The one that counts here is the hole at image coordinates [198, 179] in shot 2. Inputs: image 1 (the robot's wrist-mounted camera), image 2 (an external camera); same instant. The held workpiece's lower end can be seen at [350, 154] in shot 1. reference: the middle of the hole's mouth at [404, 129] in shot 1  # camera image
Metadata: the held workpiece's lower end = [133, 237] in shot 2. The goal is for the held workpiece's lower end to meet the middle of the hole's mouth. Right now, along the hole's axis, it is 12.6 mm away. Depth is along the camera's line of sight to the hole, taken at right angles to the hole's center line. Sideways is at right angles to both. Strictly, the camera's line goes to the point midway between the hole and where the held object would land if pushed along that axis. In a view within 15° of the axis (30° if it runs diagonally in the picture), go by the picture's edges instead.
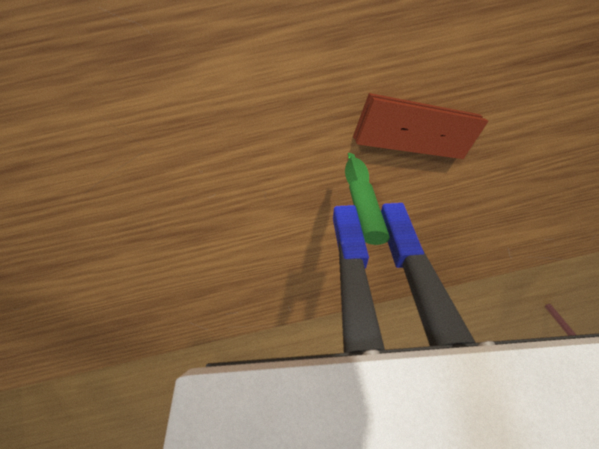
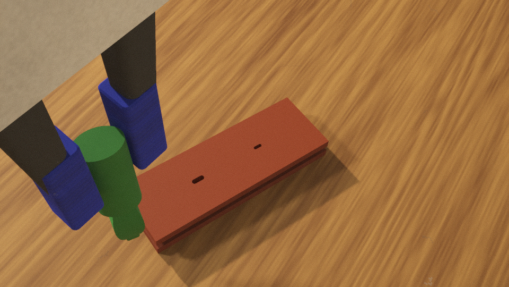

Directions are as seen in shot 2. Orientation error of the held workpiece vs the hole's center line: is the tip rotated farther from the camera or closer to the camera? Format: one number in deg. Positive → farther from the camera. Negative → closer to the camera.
6

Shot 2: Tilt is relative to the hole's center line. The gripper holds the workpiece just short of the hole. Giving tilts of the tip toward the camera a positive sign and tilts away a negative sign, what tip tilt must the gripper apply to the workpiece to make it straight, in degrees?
+6°

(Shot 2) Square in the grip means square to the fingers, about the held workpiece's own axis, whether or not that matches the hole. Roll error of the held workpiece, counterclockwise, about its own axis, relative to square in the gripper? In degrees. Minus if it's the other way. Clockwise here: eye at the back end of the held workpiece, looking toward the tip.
-24

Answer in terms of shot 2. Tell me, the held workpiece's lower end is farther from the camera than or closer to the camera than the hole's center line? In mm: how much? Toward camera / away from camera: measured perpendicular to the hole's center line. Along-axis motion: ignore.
closer, 27.2 mm

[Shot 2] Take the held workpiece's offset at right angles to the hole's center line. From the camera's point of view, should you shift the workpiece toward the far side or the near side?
The far side

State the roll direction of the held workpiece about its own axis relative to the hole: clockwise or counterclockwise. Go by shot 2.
clockwise

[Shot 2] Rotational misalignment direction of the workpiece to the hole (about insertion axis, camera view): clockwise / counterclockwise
clockwise

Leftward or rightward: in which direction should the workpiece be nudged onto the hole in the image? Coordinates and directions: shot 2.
Rightward

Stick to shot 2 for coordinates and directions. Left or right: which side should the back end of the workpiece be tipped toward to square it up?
Right

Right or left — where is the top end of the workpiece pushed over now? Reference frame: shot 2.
It is pushed over to the left.
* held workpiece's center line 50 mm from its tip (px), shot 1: [369, 216]
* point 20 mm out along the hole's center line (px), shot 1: [418, 146]
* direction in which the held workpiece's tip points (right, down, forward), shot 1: [-0.07, -0.74, 0.66]
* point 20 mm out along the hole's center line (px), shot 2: [196, 149]
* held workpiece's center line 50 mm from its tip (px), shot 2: [107, 168]
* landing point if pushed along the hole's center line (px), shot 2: [137, 253]
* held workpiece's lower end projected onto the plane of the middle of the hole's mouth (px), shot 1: [345, 143]
